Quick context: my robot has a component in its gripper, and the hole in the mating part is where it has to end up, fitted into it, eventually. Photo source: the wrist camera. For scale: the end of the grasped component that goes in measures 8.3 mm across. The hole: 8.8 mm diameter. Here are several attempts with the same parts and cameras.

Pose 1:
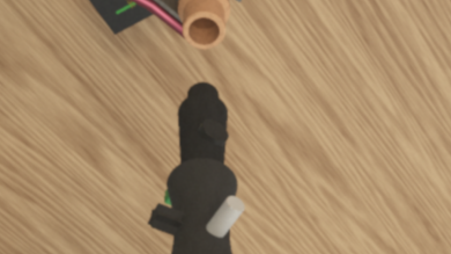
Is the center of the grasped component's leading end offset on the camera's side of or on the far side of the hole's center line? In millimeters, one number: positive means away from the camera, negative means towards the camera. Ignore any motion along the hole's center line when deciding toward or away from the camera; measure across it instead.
4.2
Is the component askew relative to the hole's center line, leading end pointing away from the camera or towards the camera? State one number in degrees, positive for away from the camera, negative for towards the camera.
0.0
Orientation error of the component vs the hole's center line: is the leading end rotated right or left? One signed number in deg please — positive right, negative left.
0.0
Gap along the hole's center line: 24.4 mm

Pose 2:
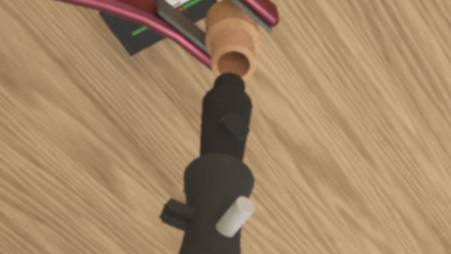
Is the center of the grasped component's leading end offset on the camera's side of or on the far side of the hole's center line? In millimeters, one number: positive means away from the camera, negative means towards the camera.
0.9
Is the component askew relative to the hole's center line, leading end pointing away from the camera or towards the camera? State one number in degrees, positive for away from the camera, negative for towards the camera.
-2.3
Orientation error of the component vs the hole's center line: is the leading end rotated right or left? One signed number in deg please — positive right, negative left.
5.1
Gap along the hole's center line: 7.7 mm

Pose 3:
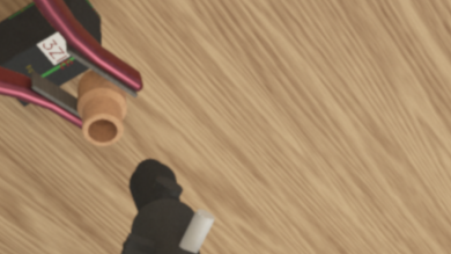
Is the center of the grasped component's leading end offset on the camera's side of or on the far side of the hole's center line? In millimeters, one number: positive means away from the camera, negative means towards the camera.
-4.6
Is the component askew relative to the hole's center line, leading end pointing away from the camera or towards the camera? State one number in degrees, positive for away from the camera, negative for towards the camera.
17.5
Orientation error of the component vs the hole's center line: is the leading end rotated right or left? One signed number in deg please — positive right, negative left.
-3.3
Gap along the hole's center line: 25.2 mm
